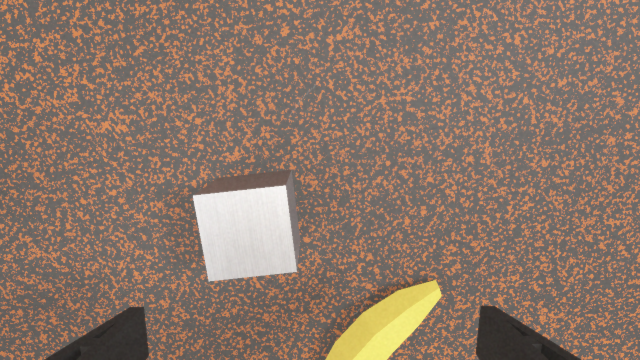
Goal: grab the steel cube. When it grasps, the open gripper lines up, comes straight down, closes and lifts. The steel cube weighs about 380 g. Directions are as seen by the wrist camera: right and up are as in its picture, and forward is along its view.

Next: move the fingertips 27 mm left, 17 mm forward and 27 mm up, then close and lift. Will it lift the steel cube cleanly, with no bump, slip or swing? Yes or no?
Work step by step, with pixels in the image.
Open fingertips: (97, 238) and (386, 238)
Their height above the table: 45 mm
Way in: clear.
Between the pads: nothing. They close 8 mm short of it.
Answer: No

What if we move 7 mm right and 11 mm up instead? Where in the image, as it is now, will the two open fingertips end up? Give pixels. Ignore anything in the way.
(167, 298) and (498, 297)

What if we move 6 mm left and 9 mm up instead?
(127, 302) and (459, 301)

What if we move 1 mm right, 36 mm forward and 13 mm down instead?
(190, 325) and (441, 324)

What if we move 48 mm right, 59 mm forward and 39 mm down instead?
(304, 359) and (521, 357)

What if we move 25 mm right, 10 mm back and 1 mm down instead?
(213, 350) and (574, 348)
